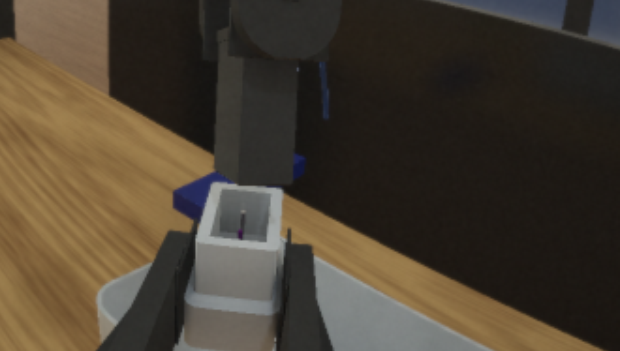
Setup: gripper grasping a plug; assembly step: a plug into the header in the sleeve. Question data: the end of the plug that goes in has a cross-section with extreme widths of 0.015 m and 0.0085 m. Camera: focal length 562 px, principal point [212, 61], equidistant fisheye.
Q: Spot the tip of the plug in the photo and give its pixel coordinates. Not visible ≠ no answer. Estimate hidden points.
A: [250, 178]
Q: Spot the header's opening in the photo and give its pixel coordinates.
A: [242, 213]
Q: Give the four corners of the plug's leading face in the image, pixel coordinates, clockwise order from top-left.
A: [213, 170], [260, 171], [292, 185], [237, 186]
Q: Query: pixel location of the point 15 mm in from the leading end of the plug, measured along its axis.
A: [254, 84]
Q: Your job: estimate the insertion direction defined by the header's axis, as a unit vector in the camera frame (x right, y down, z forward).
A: [-0.04, 0.95, 0.30]
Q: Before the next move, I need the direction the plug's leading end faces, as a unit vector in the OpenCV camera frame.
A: [-0.05, 1.00, -0.05]
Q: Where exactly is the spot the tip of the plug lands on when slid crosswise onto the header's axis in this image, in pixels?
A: [245, 172]
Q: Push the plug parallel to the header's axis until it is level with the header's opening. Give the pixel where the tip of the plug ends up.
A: [246, 220]
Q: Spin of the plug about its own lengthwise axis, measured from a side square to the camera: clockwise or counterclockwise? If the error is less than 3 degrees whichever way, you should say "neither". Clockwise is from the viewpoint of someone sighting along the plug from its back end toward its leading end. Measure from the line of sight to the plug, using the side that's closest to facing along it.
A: Counterclockwise
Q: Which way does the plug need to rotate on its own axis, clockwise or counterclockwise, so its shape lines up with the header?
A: Clockwise
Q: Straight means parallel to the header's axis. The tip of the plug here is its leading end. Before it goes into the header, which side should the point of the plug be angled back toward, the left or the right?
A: It should be angled back toward the left.
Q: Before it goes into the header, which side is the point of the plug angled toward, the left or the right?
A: It's angled toward the right.
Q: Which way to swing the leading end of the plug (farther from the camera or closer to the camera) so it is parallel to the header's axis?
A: Farther
